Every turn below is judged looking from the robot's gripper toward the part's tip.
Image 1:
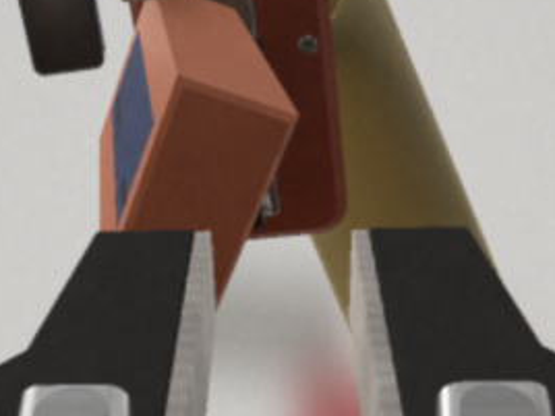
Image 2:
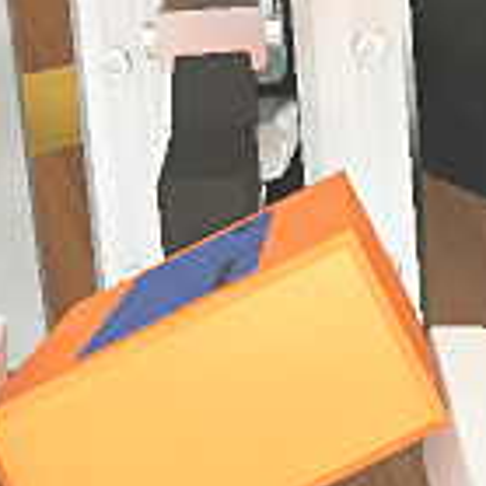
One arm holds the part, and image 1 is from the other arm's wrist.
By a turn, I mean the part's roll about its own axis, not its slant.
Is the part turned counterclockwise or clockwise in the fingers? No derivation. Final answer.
counterclockwise
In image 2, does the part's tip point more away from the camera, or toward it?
away
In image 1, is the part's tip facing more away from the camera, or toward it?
toward
